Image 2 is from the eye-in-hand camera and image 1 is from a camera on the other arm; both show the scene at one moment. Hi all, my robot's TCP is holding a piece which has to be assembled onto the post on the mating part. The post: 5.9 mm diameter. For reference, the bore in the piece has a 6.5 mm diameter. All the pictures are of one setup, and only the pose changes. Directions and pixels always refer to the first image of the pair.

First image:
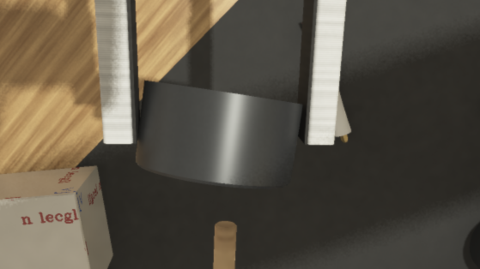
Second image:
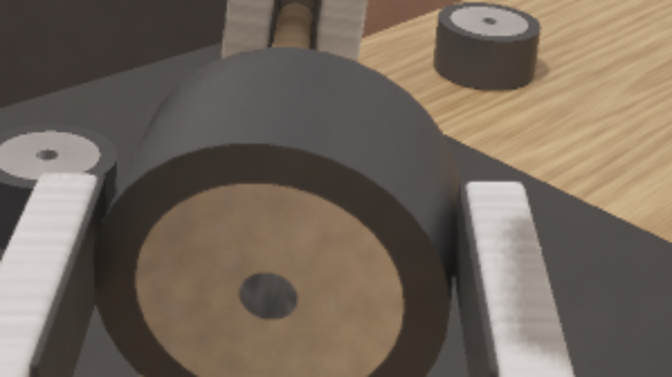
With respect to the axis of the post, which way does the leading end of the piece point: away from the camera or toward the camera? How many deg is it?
Toward, 8°

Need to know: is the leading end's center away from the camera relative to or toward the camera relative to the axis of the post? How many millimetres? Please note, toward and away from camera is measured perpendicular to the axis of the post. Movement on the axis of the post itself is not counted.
Toward, 1.6 mm

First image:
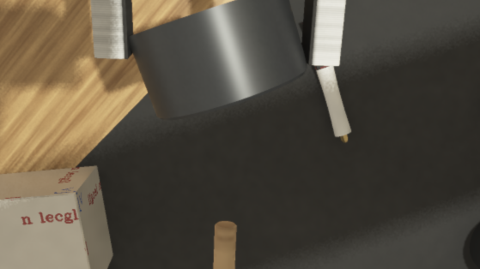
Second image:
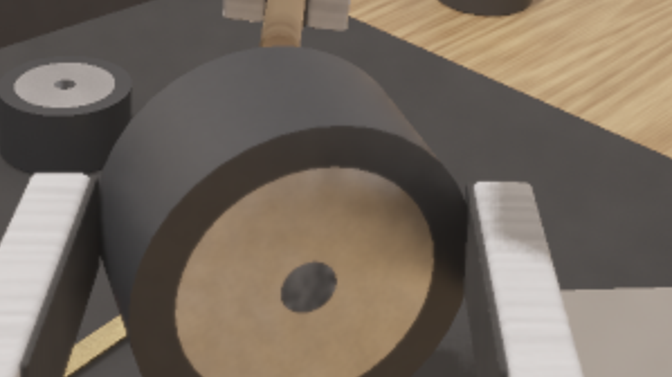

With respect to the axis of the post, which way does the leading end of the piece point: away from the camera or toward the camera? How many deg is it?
Away, 1°

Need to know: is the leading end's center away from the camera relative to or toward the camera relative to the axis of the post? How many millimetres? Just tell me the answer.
Away, 2.2 mm

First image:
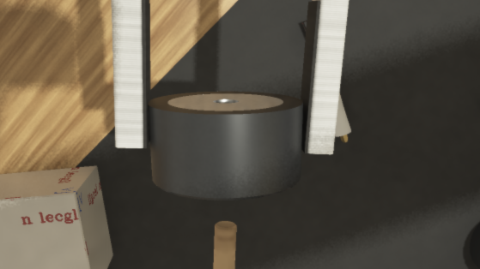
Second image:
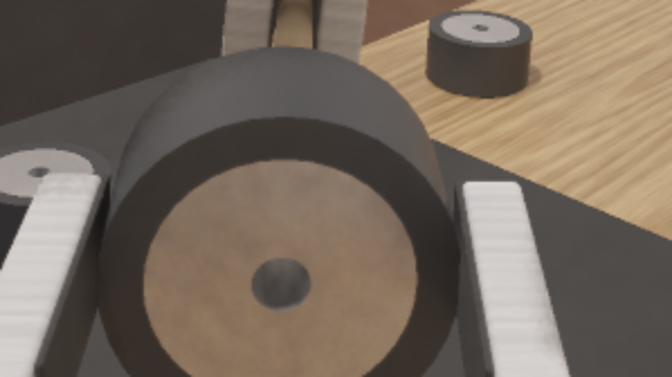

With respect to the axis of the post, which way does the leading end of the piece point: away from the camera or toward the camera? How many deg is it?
0°

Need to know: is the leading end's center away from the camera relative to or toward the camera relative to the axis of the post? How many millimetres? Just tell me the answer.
Away, 4.5 mm
